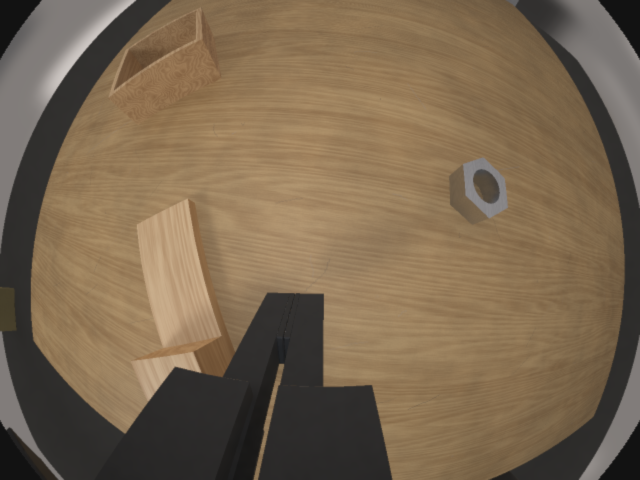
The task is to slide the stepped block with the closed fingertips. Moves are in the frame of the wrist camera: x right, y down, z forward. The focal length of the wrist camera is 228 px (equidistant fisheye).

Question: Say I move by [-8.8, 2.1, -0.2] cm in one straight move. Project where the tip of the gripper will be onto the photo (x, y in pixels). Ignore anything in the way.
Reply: [154, 326]

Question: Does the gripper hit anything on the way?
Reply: Yes.
